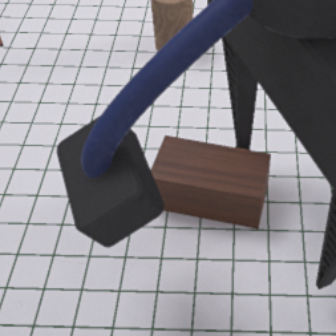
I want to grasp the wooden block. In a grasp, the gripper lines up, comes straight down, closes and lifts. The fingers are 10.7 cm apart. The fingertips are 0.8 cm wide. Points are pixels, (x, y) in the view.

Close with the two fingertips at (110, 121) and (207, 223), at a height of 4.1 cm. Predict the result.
The fingers miss it, and close on air.
